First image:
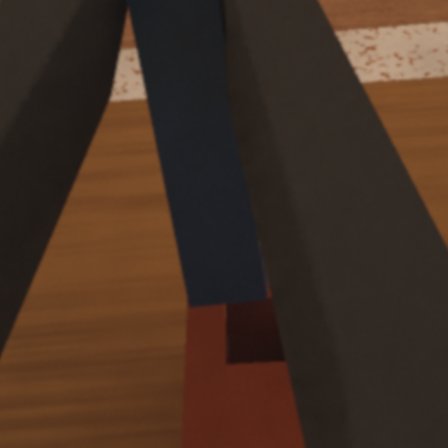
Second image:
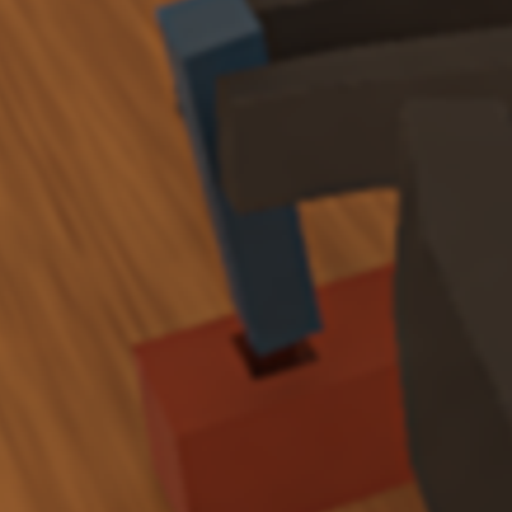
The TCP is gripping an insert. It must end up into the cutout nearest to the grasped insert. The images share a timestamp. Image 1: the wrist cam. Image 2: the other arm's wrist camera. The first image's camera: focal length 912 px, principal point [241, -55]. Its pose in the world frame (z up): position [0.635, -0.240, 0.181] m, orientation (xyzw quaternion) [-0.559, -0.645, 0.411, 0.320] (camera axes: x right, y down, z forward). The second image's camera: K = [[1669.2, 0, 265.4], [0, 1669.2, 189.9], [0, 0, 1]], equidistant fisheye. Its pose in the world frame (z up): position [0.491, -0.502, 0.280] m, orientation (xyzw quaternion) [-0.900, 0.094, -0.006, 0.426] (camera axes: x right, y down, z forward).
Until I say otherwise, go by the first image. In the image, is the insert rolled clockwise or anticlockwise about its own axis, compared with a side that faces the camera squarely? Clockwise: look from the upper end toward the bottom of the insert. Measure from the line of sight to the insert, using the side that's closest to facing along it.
Clockwise
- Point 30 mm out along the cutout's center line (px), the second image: [263, 237]
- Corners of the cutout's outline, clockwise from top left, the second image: [228, 335], [293, 315], [320, 359], [253, 381]
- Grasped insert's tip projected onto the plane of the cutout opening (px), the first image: [233, 329]
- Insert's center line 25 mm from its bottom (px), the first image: [208, 158]
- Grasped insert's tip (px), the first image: [229, 276]
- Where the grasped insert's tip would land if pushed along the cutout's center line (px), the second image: [282, 366]
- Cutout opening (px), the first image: [263, 329]
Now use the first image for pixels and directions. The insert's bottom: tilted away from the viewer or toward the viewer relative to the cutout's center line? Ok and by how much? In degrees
Toward, 7 degrees
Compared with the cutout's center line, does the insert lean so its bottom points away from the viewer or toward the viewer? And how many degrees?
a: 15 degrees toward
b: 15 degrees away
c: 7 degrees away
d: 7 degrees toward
d
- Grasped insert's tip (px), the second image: [278, 318]
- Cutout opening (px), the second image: [274, 347]
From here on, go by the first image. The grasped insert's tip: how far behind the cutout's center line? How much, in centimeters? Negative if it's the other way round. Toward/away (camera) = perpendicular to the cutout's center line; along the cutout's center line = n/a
0.05
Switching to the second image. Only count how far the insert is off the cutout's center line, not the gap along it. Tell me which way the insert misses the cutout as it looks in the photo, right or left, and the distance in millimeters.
Right, 1.4 millimeters
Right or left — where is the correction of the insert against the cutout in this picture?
Left
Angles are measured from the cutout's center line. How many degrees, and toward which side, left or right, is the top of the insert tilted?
5 degrees, left
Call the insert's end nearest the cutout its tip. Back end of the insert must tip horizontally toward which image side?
Right
